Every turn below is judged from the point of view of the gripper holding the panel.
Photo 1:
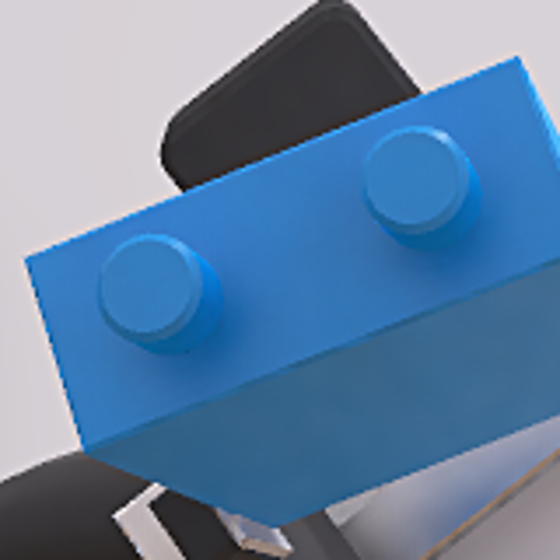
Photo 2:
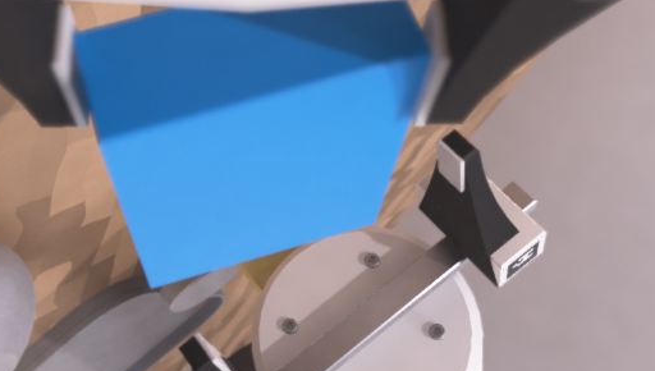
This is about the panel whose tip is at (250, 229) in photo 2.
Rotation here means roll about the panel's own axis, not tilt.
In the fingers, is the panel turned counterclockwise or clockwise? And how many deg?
Counterclockwise, 16.7 degrees
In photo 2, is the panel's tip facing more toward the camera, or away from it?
Away
